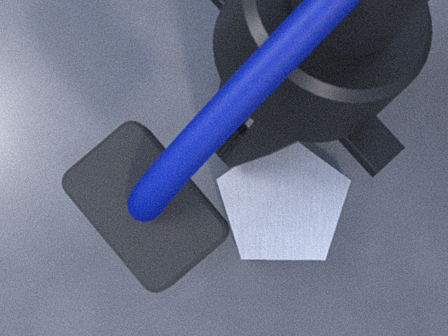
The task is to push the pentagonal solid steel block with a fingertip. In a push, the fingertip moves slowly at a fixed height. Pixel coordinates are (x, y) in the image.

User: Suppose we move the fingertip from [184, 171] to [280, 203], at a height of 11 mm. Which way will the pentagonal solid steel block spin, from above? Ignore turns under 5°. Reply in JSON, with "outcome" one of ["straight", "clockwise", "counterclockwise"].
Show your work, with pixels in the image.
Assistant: In the image, it goes mostly right.
The center of mass is at [282, 202].
The push's line passes through the center of mass.
Pushing right, through the center of mass, slides it with almost no turn.
Answer: {"outcome": "straight"}
